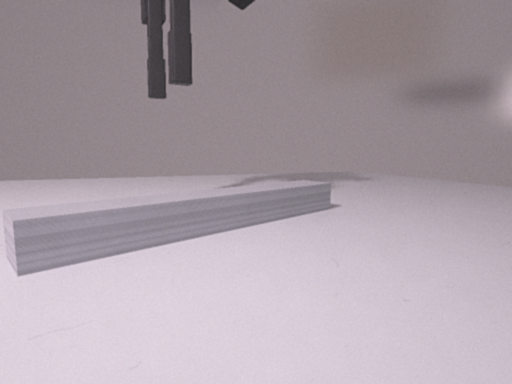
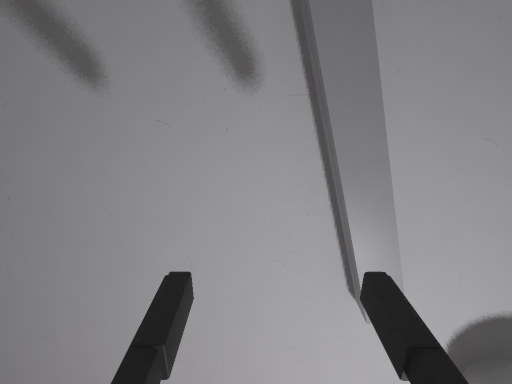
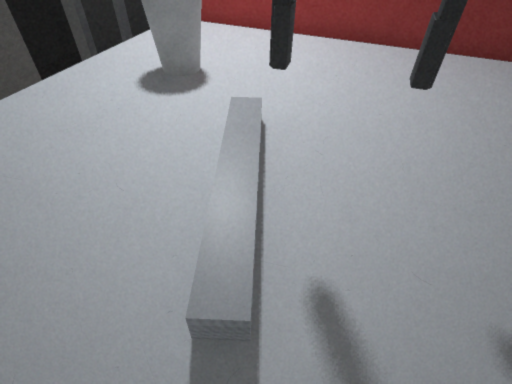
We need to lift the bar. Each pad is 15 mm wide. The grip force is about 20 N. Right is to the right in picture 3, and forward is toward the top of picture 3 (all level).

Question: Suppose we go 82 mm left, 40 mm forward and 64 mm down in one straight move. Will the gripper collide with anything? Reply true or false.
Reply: false
